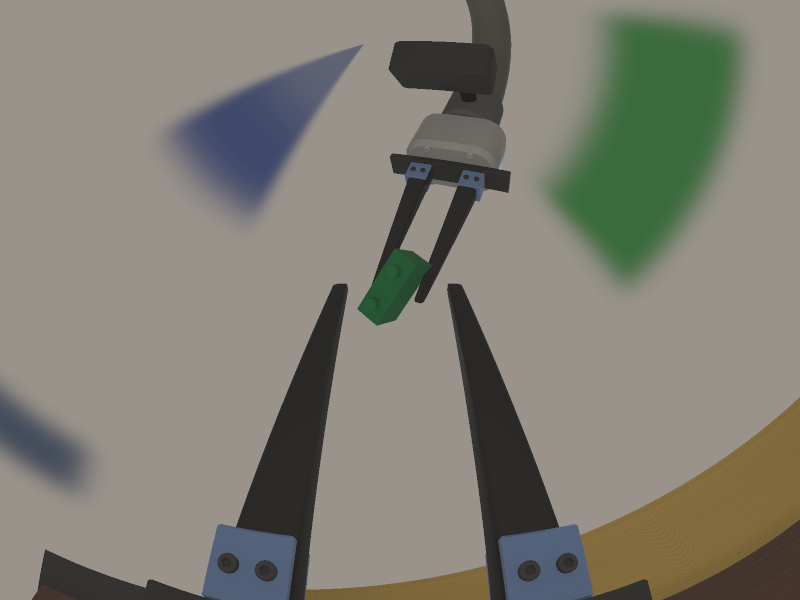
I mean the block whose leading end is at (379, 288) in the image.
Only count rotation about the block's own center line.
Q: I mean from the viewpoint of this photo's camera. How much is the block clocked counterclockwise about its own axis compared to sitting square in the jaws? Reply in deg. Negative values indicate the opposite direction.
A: -22
